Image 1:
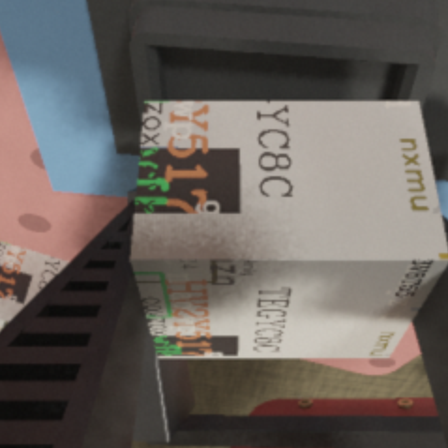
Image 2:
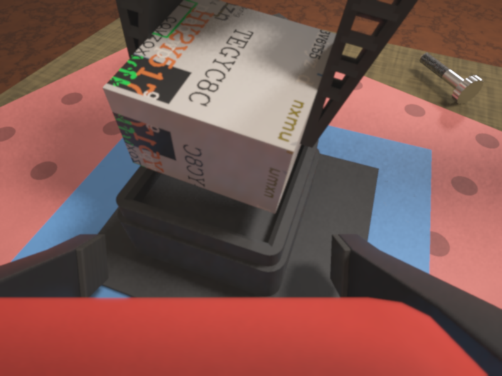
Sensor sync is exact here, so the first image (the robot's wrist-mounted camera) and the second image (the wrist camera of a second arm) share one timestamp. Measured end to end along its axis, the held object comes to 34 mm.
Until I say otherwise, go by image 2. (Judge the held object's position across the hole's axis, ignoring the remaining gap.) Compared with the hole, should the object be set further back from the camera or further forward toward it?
Further forward
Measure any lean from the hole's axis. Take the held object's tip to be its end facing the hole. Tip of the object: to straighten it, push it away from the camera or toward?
Toward
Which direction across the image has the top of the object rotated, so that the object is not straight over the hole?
Right
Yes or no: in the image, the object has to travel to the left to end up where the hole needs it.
Yes
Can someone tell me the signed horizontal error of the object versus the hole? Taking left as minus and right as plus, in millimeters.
+3 mm
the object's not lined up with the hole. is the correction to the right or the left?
to the left
